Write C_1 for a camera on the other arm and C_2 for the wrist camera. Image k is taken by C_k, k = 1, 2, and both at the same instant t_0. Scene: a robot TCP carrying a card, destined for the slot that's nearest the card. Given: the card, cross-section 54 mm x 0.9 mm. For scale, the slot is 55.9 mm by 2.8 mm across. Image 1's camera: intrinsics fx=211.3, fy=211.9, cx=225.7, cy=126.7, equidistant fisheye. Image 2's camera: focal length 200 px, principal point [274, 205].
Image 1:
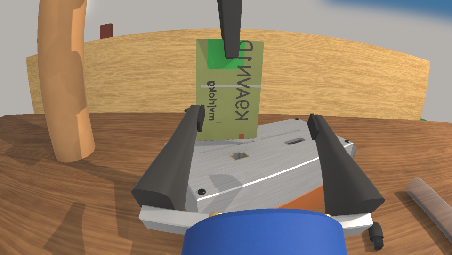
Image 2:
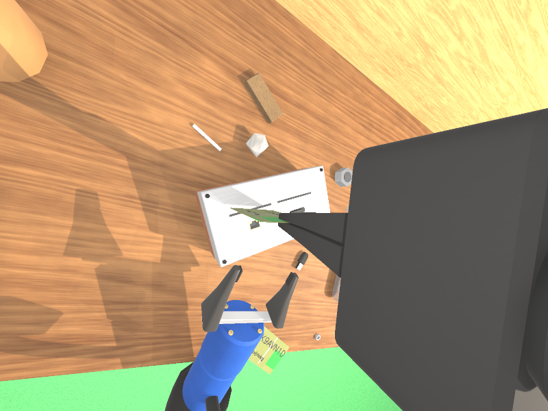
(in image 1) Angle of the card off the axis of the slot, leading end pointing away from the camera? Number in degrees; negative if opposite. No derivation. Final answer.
2

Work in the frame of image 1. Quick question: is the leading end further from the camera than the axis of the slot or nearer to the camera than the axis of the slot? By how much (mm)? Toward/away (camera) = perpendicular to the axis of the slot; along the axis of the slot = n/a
Further, 0.8 mm

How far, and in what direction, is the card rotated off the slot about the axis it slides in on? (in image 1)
18 degrees clockwise

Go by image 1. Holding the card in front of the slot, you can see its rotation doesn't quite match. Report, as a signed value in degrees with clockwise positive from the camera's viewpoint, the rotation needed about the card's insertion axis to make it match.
-18 degrees
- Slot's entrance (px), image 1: [228, 146]
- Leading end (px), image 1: [227, 139]
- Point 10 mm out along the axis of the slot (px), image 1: [228, 136]
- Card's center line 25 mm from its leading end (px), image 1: [228, 113]
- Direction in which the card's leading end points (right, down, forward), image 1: [-0.03, 0.92, 0.39]
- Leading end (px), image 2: [252, 209]
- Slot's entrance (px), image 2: [251, 209]
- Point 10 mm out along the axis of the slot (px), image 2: [254, 210]
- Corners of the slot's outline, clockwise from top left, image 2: [228, 214], [271, 202], [271, 204], [229, 217]
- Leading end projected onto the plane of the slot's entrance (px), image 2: [250, 208]
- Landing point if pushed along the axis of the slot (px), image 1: [227, 146]
